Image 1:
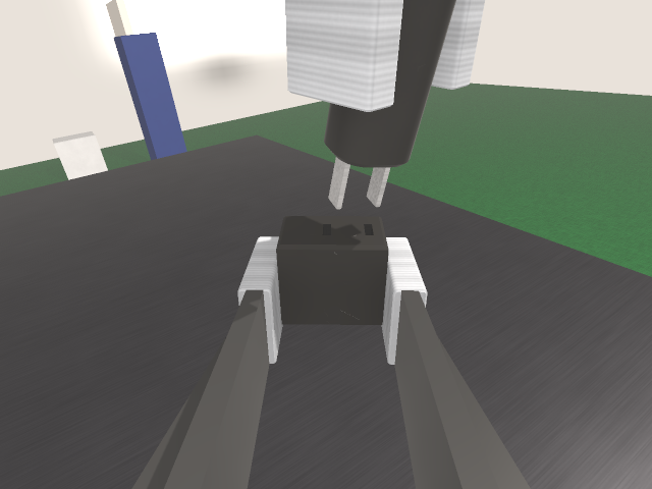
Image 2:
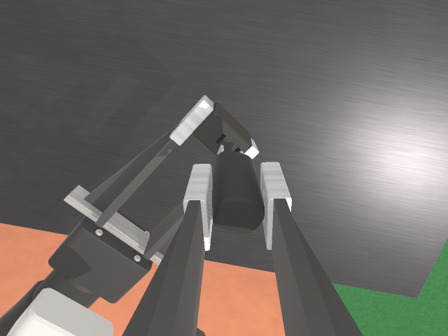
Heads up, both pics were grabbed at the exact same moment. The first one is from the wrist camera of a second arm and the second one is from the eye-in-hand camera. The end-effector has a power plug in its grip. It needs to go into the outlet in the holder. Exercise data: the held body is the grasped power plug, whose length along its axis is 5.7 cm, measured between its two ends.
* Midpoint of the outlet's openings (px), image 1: [347, 229]
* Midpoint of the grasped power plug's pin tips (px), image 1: [354, 203]
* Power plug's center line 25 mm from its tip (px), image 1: [372, 120]
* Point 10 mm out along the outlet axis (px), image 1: [348, 199]
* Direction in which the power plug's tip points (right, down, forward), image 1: [-0.16, 0.81, 0.56]
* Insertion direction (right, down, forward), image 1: [0.00, 0.86, 0.50]
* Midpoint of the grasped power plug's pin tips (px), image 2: [230, 151]
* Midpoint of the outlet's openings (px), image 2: [228, 145]
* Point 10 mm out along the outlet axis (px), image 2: [227, 151]
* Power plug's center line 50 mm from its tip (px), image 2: [238, 207]
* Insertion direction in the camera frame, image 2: [0.02, -0.41, 0.91]
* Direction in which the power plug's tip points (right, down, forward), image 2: [-0.05, -0.56, 0.83]
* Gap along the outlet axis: 9 mm
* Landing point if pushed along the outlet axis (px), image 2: [230, 147]
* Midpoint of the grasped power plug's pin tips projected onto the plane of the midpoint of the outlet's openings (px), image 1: [353, 229]

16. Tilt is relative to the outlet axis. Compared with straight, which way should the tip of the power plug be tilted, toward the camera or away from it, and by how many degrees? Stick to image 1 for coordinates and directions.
Toward the camera, 3.6°

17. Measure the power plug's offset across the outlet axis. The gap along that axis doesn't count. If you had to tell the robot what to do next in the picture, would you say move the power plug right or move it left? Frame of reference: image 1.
I'd say move it left.

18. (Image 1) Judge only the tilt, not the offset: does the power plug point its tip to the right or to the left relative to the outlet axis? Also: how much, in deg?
Left, 9.8 degrees

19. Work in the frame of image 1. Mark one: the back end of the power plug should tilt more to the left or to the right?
left

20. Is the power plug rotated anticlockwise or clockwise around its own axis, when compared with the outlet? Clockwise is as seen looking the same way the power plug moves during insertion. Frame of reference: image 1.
Anticlockwise

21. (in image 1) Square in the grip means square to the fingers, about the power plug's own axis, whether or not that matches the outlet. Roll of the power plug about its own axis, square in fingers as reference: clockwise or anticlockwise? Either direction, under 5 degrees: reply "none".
Clockwise

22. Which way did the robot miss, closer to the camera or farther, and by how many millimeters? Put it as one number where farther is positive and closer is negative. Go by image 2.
+1 mm

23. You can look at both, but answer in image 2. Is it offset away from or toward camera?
Away

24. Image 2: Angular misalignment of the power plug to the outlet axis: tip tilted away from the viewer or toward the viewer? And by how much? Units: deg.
Toward, 9.6 degrees

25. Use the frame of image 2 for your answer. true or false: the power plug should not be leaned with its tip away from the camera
false

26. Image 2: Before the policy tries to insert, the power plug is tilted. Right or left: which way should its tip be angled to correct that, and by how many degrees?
Right, 4.1 degrees

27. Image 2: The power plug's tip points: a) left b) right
a
